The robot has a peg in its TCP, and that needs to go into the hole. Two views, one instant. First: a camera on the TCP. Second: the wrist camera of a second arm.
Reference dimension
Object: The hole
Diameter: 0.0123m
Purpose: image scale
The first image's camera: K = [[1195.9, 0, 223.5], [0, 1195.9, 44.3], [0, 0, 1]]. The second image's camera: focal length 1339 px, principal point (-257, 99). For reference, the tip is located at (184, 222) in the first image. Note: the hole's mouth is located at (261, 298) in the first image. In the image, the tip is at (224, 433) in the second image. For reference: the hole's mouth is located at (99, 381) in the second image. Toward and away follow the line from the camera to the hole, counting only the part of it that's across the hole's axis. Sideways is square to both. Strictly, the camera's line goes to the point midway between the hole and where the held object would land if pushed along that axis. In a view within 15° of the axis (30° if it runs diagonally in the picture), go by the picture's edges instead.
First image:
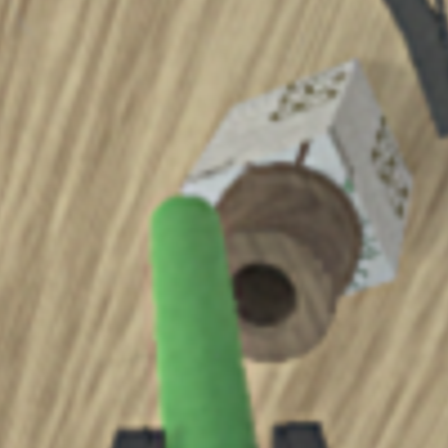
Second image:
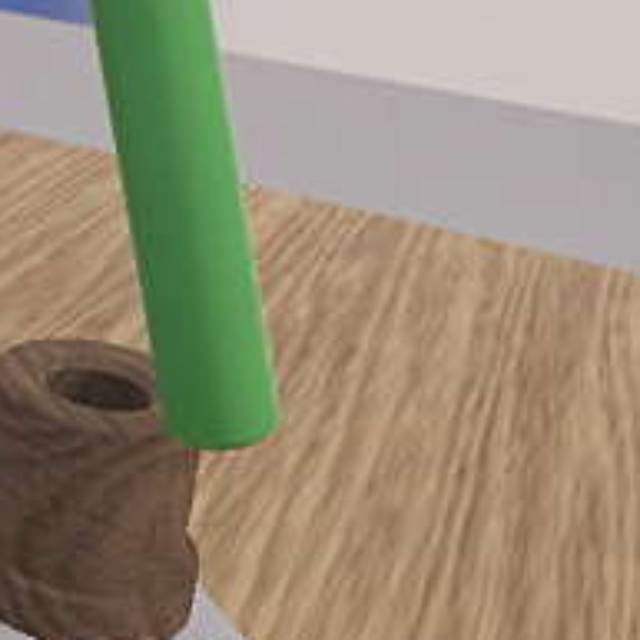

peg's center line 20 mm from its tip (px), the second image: (192, 250)
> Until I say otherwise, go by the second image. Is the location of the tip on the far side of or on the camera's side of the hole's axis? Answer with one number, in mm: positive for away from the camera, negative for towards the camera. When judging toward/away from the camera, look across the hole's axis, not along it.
-12.9
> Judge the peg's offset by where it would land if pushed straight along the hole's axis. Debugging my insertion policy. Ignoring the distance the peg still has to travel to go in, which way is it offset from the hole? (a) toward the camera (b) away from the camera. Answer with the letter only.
a
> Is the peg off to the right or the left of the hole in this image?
The right
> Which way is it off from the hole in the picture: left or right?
Right
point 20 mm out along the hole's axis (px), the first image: (237, 360)
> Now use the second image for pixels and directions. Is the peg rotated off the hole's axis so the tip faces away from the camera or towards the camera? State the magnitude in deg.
3 deg towards
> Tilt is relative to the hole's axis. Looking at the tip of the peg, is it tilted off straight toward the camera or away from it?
Toward
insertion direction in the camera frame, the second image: [-0.07, 0.96, 0.25]
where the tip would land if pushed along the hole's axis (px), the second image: (219, 460)
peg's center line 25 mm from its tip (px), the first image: (194, 306)
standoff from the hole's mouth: 3.2 mm
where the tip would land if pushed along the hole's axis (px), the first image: (188, 214)
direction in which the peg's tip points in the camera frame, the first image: [-0.09, -0.35, 0.93]
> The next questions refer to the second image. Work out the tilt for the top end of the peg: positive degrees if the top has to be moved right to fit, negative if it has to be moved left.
+18°
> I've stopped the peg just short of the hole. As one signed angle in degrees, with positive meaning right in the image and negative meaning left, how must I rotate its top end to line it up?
18°
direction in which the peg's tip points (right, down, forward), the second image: [0.20, 0.97, 0.10]
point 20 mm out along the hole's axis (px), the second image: (122, 222)
